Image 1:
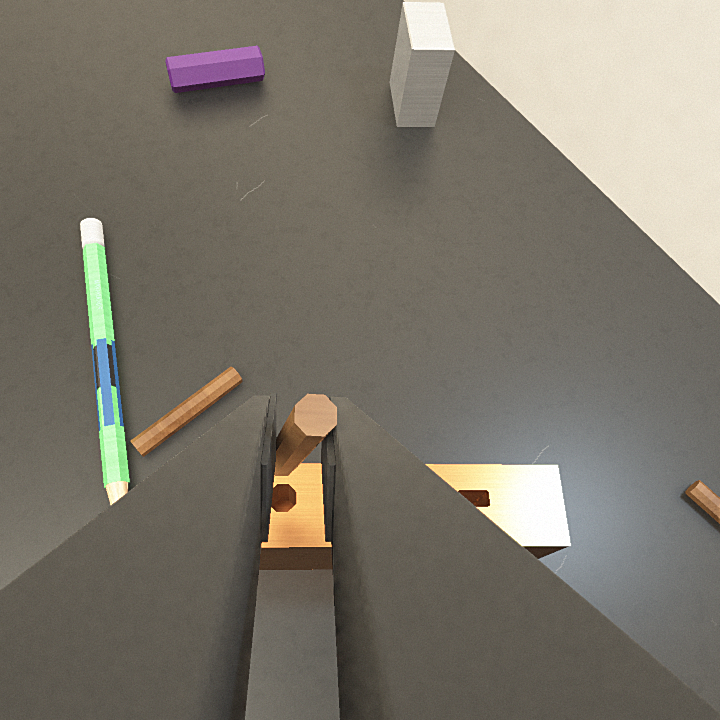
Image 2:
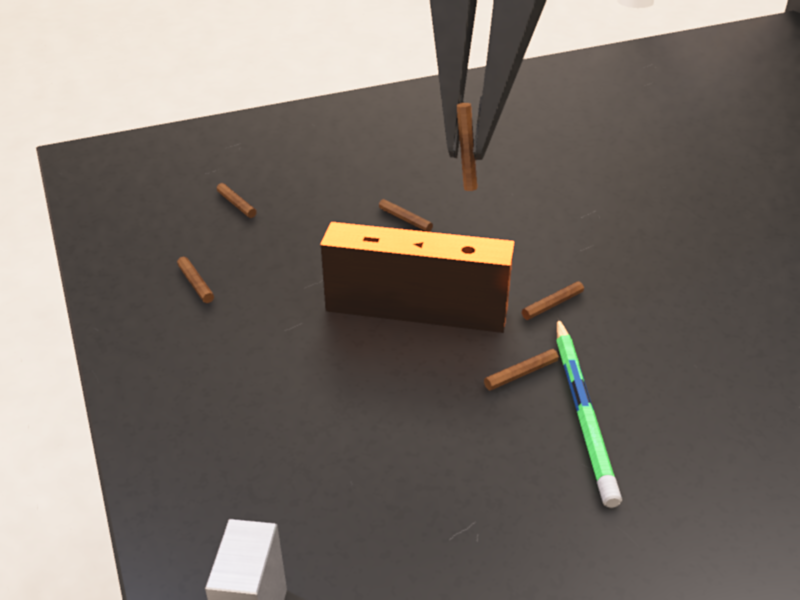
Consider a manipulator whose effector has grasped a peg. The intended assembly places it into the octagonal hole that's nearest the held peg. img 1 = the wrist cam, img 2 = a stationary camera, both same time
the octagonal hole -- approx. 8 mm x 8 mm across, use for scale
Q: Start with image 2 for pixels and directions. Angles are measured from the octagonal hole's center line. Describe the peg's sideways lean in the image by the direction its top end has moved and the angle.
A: Left, 7°

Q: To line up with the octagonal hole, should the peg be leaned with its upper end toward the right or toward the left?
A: Its upper end should be leaned toward the right.

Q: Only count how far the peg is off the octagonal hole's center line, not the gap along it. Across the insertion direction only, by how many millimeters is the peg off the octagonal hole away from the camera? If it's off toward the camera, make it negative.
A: +0.7 mm

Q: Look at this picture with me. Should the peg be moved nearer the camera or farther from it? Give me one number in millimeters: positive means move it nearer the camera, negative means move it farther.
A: +0.7 mm

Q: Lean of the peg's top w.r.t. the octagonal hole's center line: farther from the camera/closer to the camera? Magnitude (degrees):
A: 8 degrees farther
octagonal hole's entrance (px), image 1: [282, 497]
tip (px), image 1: [282, 460]
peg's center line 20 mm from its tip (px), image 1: [294, 444]
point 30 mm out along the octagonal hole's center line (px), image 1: [280, 469]
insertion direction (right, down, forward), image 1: [-0.09, 0.43, 0.90]
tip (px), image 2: [470, 188]
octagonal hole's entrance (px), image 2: [468, 250]
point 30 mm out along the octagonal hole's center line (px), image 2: [470, 204]
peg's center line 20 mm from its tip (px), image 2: [467, 152]
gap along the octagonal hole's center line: 39.3 mm
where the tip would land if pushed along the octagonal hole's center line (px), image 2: [467, 249]
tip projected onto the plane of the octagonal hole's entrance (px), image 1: [284, 500]
